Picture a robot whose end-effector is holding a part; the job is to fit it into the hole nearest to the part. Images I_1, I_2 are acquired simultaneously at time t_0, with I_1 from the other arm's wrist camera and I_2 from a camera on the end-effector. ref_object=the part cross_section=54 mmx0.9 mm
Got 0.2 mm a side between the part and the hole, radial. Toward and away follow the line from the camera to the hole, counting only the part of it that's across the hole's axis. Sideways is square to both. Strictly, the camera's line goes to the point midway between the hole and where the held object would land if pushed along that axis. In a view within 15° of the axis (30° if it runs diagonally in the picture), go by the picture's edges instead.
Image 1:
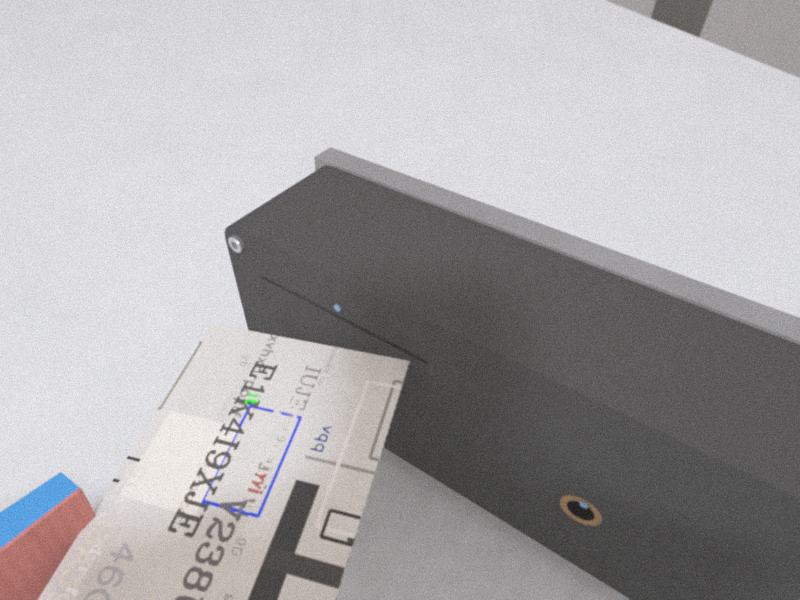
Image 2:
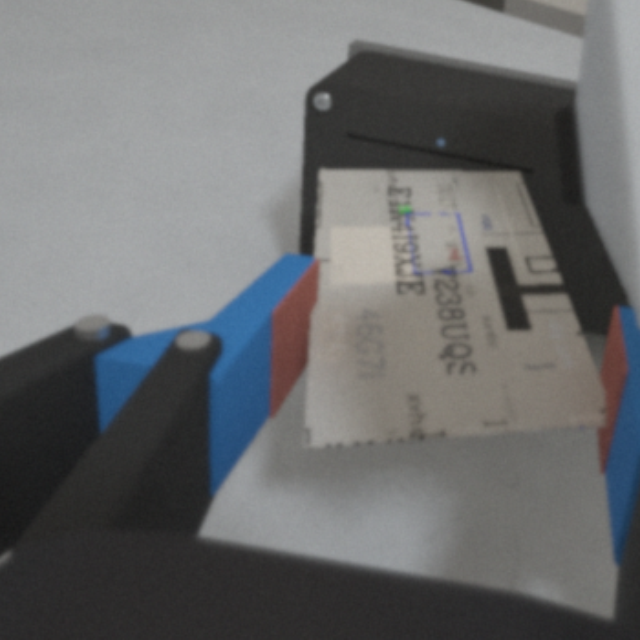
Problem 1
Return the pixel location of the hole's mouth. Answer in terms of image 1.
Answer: (338, 316)

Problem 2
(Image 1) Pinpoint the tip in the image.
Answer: (306, 341)

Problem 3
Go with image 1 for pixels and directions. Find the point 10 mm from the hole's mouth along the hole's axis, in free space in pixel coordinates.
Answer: (313, 340)

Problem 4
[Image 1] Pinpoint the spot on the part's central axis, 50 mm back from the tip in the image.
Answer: (211, 544)

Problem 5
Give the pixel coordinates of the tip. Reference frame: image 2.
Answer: (422, 171)

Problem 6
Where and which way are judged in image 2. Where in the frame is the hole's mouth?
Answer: (439, 153)

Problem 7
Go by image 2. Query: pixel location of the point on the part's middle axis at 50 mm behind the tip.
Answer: (443, 295)

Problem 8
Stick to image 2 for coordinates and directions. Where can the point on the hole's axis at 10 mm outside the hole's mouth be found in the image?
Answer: (432, 166)

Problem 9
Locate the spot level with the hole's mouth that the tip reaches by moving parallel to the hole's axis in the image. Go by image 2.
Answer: (430, 158)

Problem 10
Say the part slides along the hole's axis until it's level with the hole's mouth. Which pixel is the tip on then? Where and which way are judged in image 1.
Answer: (331, 318)

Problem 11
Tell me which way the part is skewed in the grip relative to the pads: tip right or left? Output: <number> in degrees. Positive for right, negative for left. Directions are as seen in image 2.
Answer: -17

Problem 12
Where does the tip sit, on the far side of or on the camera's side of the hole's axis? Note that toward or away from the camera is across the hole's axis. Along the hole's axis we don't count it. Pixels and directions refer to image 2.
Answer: Far side

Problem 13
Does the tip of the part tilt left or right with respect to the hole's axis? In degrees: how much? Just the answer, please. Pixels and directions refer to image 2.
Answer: Left, 20°

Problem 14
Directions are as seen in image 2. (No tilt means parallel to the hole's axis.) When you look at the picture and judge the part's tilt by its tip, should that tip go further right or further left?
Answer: The tip should go further right.

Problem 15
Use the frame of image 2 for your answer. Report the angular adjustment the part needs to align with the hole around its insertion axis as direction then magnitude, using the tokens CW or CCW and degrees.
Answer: CW 2

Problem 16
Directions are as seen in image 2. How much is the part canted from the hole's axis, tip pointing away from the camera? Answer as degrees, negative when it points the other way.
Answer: 0

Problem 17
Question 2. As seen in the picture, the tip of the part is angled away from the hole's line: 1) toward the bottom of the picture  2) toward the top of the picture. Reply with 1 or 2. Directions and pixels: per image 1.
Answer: 2

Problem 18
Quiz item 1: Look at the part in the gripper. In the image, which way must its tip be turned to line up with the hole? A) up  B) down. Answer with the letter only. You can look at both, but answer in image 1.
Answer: B
